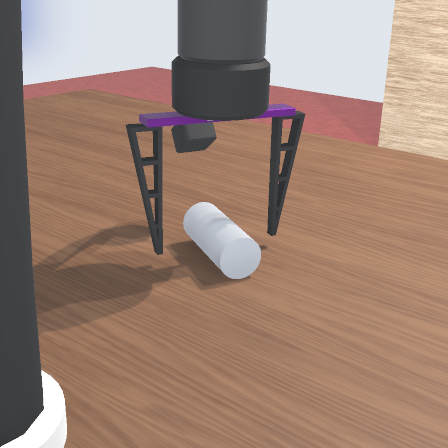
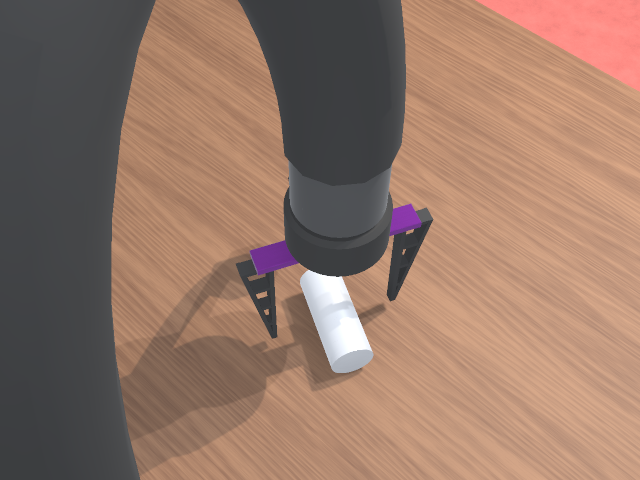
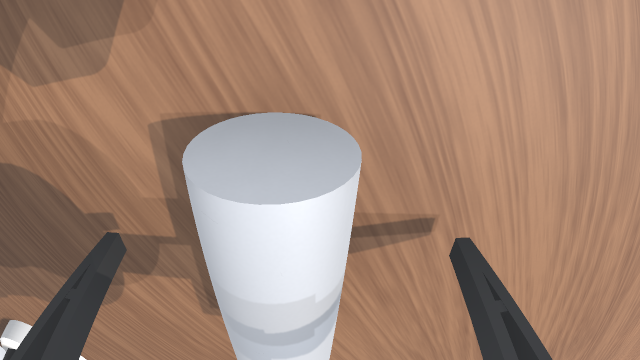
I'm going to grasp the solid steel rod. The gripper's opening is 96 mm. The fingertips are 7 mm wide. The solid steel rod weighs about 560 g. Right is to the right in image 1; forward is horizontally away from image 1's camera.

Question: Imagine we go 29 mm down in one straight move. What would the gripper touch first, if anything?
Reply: The table
